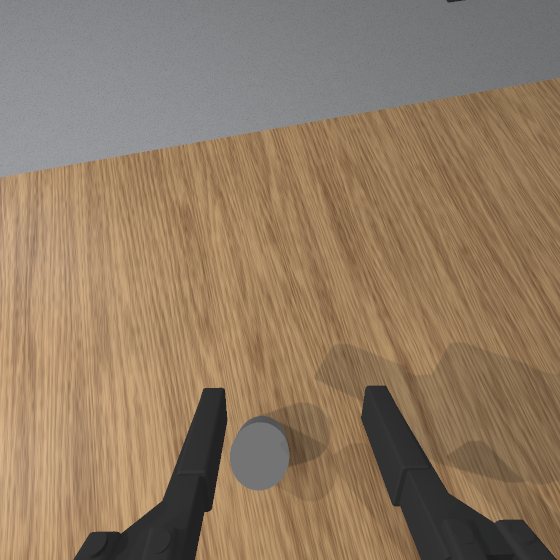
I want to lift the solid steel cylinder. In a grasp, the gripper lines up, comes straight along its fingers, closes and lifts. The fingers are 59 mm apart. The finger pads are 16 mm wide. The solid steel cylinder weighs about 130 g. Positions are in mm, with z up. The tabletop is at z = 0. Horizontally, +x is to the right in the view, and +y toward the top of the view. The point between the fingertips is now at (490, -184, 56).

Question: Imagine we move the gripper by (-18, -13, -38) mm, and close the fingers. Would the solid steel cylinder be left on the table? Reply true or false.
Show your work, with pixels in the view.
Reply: Open fingertips: (203, 423) and (311, 421)
Their height above the table: 19 mm
Way in: clear.
The fingers overlap it by 14 mm from their tips.
Width at the pads: 29 mm
Once gripped, the pads press on it head-on.
Weight: about 130 g
Center of mass: (260, 449)
The pads can hold that.
Answer: false
